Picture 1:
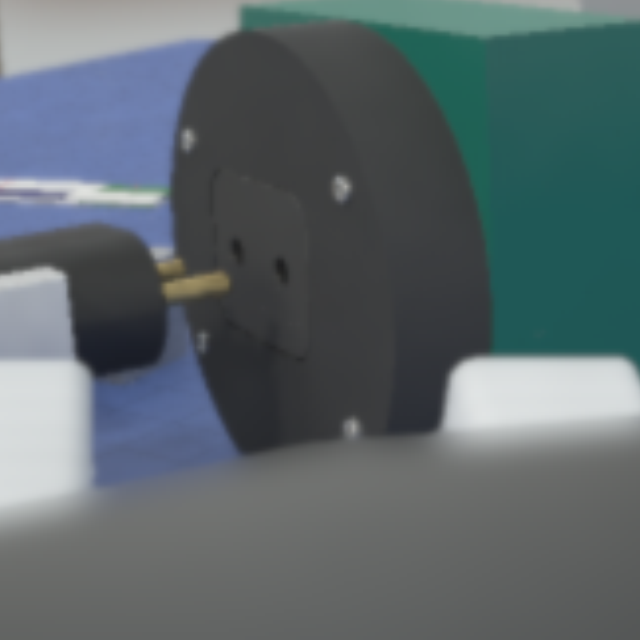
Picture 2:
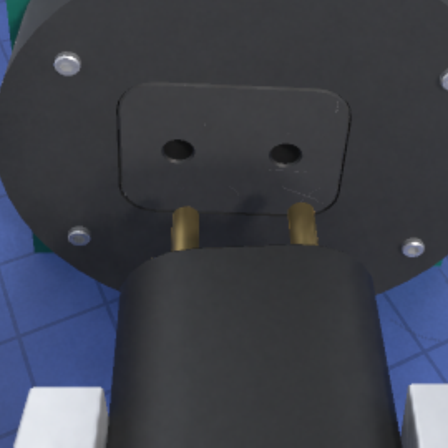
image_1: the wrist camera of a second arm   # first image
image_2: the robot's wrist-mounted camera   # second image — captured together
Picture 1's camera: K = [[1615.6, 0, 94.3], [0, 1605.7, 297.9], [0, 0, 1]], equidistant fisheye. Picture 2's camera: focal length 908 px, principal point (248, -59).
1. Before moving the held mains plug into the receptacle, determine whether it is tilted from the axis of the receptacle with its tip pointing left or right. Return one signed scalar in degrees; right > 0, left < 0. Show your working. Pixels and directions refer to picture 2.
Tip at (243, 211)
30 mm back along its center line: (250, 384)
If it were straight, that would be at (243, 384)
The difference has a component of 7.8 px right
At about 7.23 px/mm, that's 7.8 / 7.23 = 1.1 mm
Its rear end leans asin(1.1 / 30) = 2° that way, so its tip points left
Answer: -2
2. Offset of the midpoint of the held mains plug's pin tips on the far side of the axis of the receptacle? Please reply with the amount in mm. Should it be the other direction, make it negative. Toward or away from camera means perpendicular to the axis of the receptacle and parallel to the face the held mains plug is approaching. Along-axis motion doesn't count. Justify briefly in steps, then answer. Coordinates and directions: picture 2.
Picture 2: tip at (243, 211), receptacle at (232, 153)
Picture 1: tip at (203, 276), receptacle at (258, 261)
Let g be the gap along the axis, d the offset away from picture 2's camera, and s the offset to the right in picture 2
s ≈ 2.0 mm
In picture 2 it looks 9.3 mm out along the axis: 0.73 g + 0.69 d - 0.01 s = 9.3
In picture 1 it looks 0.9 mm across the axis (down is positive): 0.97 d + 0.23 s = 0.9
Solving: g = 12.3 mm, d = 0.5 mm
Answer: 0.5
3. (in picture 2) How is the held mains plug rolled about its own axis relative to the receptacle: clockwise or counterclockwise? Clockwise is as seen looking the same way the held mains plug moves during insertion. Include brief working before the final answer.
Across its tip, its midline runs from (173, 213) to (313, 208)
Matched to the receptacle, that would run from (173, 210) to (312, 211)
So it's rolled about 4° counterclockwise
Answer: counterclockwise
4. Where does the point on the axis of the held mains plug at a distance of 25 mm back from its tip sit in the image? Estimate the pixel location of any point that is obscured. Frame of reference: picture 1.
(78, 300)
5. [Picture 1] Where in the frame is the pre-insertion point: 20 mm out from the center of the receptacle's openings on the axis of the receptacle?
(160, 279)
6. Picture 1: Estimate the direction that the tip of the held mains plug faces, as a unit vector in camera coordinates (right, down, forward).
[0.92, -0.18, 0.35]
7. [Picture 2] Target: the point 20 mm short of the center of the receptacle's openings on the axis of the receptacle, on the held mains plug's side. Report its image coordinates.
(230, 247)
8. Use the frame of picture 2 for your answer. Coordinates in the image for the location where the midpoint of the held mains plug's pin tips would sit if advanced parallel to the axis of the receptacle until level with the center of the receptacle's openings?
(243, 155)
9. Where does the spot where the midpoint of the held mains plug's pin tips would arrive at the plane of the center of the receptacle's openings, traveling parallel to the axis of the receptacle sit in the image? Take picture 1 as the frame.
(263, 266)
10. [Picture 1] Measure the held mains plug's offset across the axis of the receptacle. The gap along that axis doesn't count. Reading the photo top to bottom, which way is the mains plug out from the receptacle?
Toward the bottom
